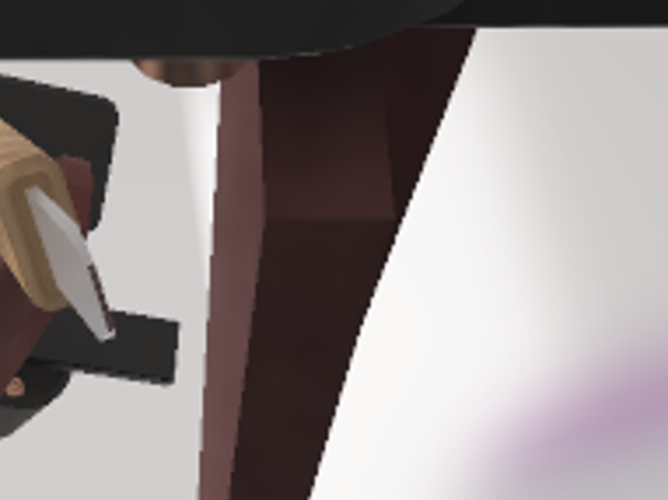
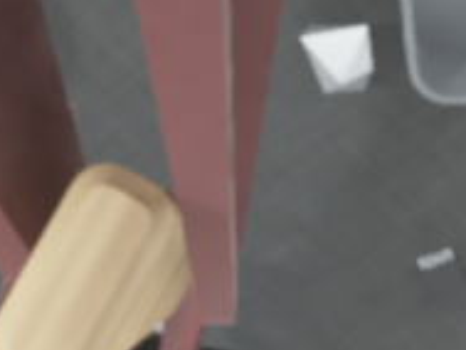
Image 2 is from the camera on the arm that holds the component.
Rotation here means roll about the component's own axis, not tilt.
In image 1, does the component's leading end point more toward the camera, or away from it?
toward

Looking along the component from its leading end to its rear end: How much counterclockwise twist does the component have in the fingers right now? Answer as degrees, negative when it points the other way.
+30
